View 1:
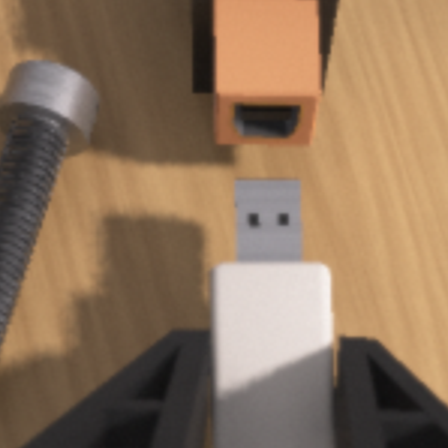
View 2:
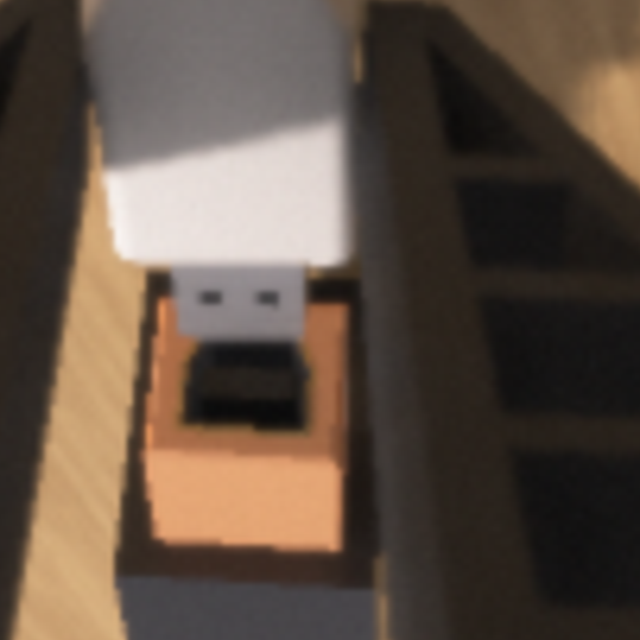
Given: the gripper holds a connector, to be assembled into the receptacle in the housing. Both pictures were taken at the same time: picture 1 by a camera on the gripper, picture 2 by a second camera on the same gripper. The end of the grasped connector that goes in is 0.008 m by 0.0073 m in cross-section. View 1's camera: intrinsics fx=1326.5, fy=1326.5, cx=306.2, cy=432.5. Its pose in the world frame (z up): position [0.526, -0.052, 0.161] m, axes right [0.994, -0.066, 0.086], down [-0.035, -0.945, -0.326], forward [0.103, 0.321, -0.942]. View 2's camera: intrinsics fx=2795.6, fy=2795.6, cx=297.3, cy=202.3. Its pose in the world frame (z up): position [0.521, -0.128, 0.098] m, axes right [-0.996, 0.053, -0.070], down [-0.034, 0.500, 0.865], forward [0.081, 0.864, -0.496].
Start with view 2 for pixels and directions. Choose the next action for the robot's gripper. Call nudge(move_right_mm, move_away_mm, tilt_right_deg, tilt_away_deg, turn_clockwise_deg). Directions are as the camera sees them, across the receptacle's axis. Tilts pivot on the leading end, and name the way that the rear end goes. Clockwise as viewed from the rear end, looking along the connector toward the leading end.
nudge(-0.3, -1.8, 0, 0, 2)
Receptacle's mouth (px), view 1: (266, 121)
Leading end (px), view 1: (266, 192)
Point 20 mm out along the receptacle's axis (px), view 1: (269, 264)
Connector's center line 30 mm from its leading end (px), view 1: (272, 418)
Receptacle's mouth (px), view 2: (247, 377)
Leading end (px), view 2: (244, 289)
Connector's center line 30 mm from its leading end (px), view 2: (225, 32)
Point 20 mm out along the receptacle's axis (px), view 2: (236, 231)
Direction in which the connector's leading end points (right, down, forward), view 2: [0.02, 0.50, 0.87]
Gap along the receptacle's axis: 9.2 mm
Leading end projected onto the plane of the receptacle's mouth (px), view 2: (249, 354)
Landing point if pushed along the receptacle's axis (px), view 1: (265, 128)
